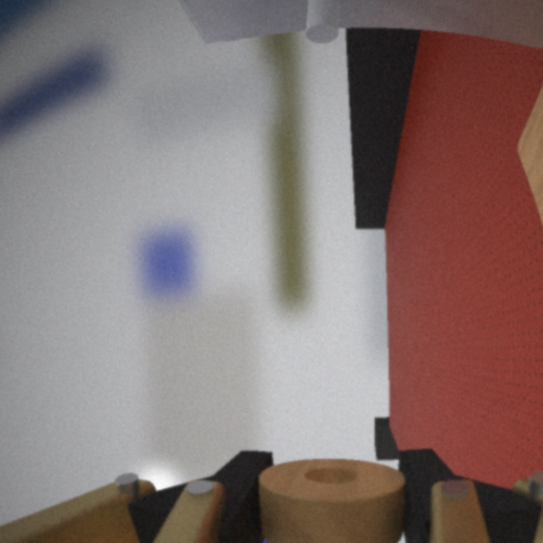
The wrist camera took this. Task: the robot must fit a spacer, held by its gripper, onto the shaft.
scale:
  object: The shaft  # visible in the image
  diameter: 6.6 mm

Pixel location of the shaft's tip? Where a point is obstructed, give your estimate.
(322, 34)

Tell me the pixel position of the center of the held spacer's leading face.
(332, 475)

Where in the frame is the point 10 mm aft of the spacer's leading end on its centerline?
(332, 523)

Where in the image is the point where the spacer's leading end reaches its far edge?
(330, 458)

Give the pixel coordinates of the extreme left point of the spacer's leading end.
(260, 473)

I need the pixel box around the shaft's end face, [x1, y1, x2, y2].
[305, 24, 338, 43]

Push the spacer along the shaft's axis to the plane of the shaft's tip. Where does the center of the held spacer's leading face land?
(326, 31)

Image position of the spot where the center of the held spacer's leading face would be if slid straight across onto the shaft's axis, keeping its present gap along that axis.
(327, 473)

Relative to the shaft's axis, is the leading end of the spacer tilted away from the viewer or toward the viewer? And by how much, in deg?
11 degrees away

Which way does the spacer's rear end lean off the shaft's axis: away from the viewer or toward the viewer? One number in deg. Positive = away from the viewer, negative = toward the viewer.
-11

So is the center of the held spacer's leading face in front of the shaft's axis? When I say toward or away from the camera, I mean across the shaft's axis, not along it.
yes

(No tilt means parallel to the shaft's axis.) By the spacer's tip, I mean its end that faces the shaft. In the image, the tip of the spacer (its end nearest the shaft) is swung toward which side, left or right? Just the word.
right
